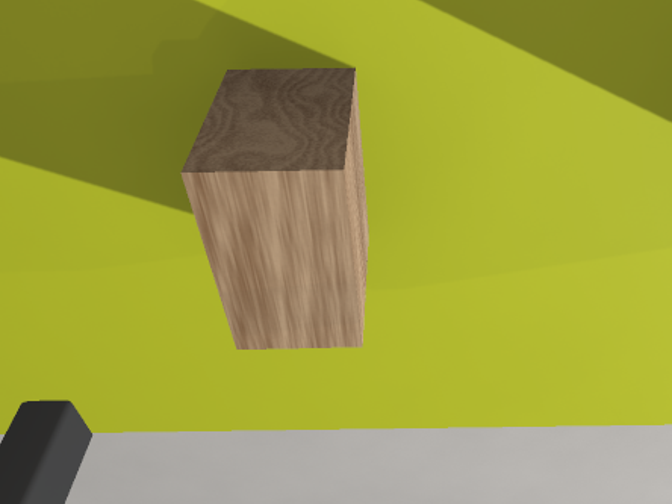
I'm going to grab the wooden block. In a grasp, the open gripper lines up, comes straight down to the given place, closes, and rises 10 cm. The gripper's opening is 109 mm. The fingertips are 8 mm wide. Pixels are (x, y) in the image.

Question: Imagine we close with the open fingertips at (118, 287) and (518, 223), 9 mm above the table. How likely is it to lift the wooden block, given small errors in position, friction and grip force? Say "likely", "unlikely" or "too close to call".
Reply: too close to call
